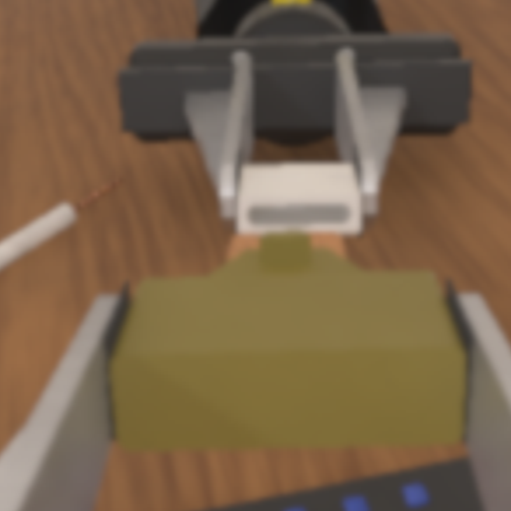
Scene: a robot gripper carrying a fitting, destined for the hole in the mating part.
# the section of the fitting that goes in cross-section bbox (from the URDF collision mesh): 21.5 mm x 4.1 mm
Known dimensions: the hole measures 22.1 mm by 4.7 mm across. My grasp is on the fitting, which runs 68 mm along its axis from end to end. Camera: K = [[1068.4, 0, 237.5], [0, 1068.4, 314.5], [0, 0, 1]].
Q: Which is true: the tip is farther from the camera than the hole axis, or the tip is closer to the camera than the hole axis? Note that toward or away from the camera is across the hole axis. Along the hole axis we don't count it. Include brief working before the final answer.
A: Tip at [286, 241], hole at [298, 214]
Gap along the axis ≈ 21.5 mm
Pushed straight in, it lands at [286, 209]
Its miss has a component of 5.4 px closer to the camera
Scale that way ≈ 4.59 px/mm
Offset = 5.4 / 4.59 = 1.2 mm
Answer: Closer

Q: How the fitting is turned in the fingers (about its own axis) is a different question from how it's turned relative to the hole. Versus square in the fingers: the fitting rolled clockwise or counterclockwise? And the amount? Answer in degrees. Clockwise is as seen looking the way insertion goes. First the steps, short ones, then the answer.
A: Across its tip, its midline runs from [234, 242] to [339, 239]
Square in the fingers, that would run from [234, 241] to [339, 240]
So it's rolled about 1° counterclockwise
Answer: 1 deg counterclockwise

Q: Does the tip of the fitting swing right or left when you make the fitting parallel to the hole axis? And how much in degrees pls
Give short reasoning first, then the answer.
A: Tip at [286, 241]
50 mm back along its center line: [287, 346]
If it were straight, that would be at [287, 346]
The difference has a component of 0.0 px right
At about 6.78 px/mm, that's 0.0 / 6.78 = 0.0 mm
Its back end leans asin(0.0 / 50) = 0° that way
Answer: 0 deg

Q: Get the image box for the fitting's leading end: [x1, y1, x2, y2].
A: [234, 230, 339, 252]

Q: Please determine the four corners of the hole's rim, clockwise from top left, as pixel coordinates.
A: [246, 204], [350, 202], [350, 224], [247, 226]

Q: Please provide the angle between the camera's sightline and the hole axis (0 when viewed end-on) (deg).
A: 17

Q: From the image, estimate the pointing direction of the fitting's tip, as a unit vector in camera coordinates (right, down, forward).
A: [0.04, -0.38, 0.93]

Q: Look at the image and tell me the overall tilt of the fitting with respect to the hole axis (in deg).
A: 0
